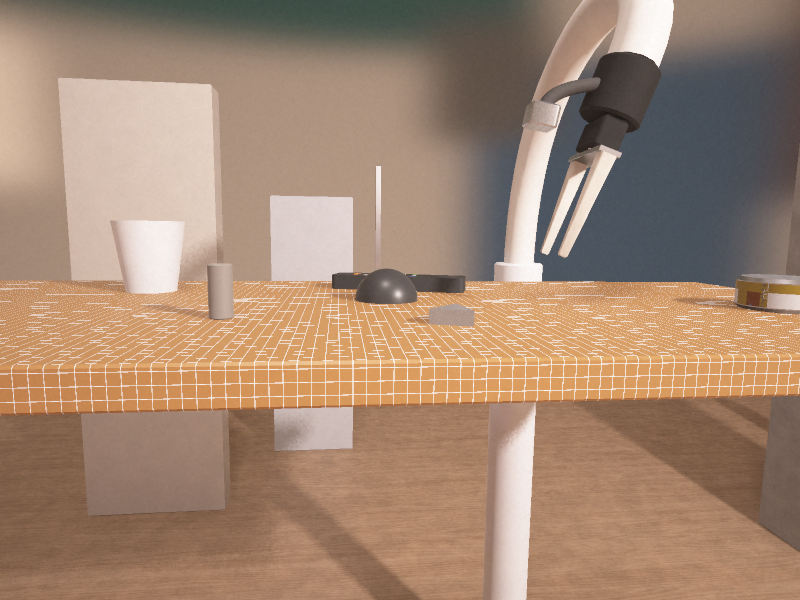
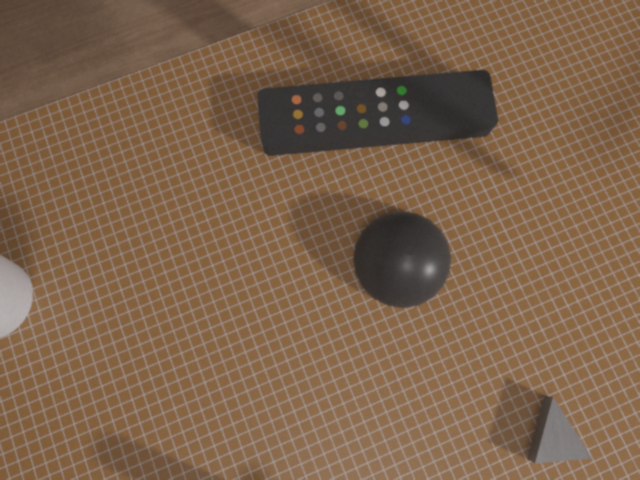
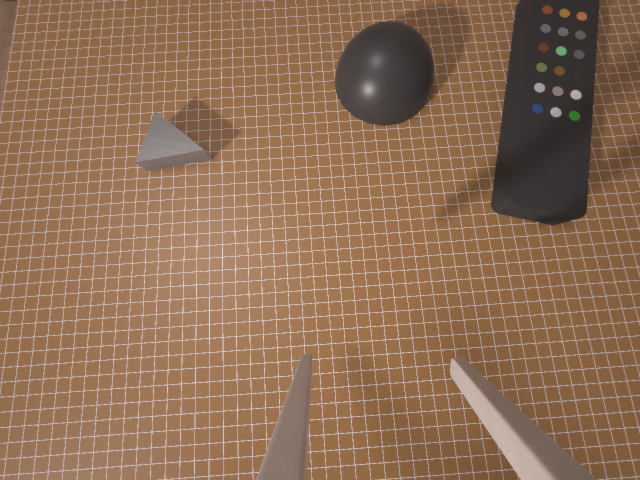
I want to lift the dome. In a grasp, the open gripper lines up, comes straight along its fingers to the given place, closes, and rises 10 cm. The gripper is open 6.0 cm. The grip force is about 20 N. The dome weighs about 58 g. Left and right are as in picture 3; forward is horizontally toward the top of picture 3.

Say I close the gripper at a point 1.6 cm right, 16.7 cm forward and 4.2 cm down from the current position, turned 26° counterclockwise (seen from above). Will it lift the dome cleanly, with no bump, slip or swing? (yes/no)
no
